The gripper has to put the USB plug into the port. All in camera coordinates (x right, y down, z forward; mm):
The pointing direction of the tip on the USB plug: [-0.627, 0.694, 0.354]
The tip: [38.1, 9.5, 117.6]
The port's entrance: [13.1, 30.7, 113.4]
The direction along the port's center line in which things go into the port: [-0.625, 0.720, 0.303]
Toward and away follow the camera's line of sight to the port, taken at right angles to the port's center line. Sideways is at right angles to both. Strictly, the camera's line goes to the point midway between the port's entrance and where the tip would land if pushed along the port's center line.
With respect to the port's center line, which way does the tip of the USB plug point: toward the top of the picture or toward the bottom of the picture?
Up
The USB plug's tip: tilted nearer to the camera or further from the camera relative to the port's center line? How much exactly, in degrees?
Further, 3°
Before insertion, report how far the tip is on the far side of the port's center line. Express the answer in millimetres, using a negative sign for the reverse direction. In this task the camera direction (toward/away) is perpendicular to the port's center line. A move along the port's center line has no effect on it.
15
